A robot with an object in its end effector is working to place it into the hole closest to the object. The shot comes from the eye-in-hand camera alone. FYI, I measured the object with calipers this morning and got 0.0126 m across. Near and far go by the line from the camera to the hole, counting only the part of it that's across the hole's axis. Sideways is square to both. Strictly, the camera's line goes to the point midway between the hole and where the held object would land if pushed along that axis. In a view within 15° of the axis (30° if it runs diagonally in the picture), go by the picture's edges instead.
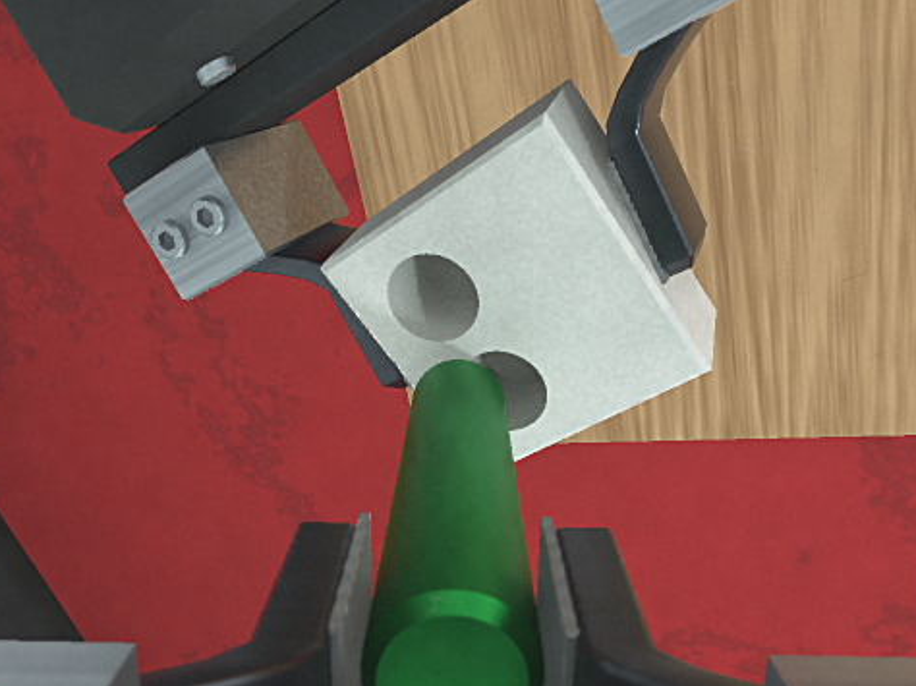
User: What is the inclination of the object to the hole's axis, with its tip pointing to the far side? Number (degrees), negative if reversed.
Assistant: +20

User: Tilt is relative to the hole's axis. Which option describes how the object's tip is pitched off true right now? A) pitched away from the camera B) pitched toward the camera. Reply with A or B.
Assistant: A

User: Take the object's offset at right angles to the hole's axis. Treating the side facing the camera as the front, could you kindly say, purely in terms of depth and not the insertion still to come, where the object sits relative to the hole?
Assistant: Behind it

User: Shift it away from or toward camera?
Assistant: Toward

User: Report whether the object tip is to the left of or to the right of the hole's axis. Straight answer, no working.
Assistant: Left

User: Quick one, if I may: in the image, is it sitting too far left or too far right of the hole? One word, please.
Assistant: left

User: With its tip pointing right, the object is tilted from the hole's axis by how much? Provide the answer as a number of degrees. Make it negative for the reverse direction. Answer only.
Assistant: -8

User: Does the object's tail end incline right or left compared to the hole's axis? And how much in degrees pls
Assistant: Right, 8°

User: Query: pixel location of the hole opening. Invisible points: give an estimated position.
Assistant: x=502, y=391

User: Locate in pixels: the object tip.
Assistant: x=458, y=401

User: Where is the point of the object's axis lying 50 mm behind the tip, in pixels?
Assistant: x=454, y=566

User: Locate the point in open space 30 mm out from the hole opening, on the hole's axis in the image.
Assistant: x=442, y=525

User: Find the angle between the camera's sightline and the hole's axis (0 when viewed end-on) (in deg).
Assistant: 33°

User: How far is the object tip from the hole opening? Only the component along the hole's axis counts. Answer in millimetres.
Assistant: 3.6 mm

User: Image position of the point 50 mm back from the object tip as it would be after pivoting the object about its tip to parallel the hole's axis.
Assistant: x=317, y=677

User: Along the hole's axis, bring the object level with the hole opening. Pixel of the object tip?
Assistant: x=465, y=388

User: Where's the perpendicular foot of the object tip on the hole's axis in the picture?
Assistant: x=496, y=405
